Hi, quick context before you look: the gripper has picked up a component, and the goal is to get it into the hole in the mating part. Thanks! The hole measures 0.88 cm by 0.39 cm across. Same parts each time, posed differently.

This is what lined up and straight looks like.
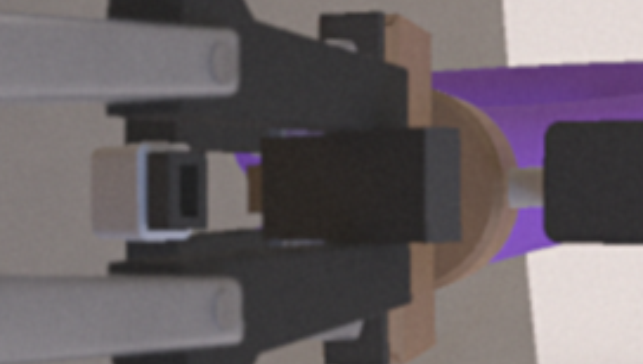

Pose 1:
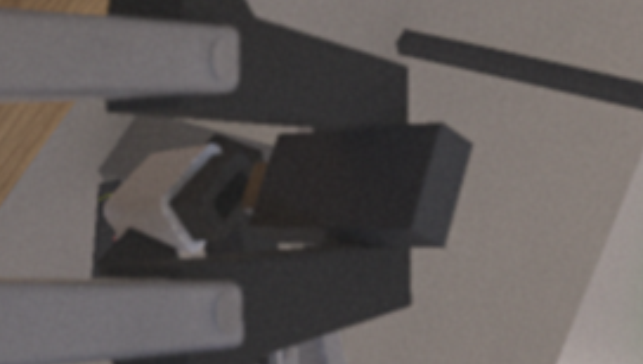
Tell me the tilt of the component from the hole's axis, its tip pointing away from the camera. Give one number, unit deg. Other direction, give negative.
+4.1
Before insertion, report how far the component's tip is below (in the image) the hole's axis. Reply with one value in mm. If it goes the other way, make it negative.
-0.4
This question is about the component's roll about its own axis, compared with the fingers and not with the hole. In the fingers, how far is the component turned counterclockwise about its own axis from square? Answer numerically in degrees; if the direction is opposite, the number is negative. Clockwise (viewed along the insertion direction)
-23.8
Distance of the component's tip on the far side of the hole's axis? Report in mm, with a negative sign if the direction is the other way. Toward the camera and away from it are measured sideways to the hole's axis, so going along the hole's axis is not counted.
-0.3
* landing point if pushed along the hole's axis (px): (231, 191)

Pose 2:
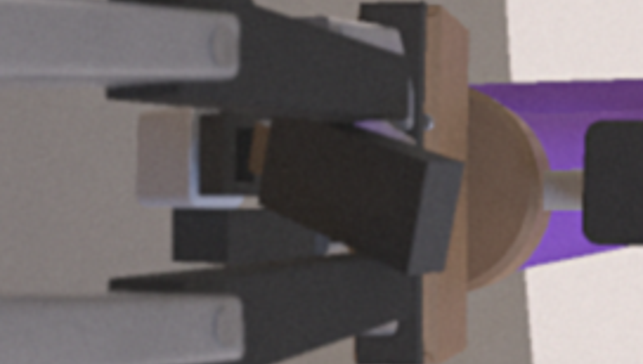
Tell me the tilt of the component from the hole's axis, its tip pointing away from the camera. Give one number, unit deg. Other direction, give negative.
+2.9
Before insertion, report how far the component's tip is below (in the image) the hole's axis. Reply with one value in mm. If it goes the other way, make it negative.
-1.2
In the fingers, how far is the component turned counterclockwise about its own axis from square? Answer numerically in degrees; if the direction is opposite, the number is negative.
-0.3
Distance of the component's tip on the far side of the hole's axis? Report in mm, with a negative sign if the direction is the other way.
-0.5
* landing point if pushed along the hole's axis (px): (242, 146)

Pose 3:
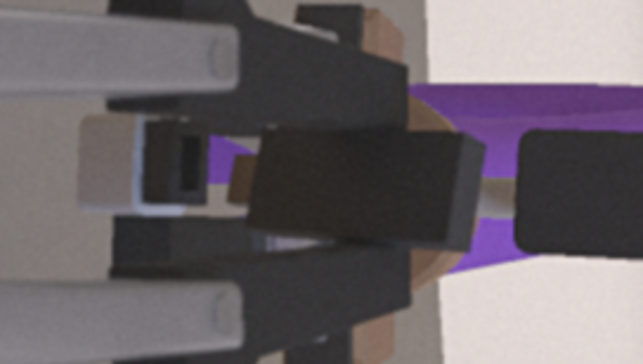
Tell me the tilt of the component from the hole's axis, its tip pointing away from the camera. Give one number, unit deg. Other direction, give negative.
-8.2
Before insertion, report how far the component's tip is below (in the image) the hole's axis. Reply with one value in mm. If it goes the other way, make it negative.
+2.7
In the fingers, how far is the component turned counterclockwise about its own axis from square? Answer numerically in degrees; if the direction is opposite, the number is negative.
-13.8
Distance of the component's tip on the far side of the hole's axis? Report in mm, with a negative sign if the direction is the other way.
+2.1
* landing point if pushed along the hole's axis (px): (200, 180)

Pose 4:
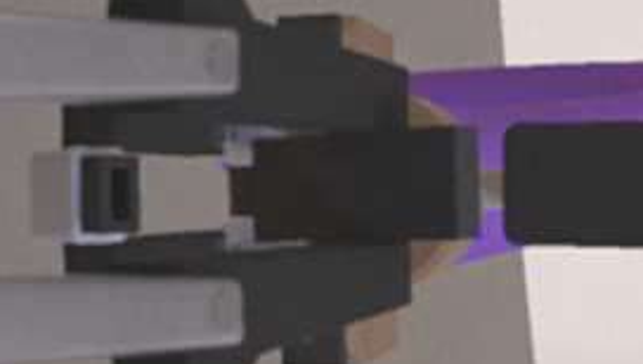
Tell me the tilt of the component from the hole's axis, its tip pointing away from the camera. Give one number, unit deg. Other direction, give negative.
-13.2
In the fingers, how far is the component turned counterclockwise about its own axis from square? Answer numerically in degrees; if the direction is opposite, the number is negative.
-0.1
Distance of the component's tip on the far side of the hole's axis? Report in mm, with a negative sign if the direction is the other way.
+2.8
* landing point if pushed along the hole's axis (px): (134, 194)

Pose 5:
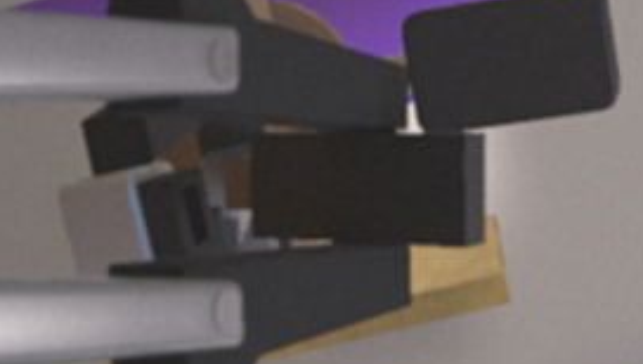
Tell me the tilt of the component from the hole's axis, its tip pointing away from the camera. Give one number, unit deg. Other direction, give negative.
-3.3
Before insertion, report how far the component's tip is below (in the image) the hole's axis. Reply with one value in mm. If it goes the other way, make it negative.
-4.1
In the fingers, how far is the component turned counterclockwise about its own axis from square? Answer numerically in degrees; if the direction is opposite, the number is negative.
+3.5
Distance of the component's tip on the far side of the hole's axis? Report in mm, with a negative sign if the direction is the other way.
+1.0
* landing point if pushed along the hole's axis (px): (196, 187)
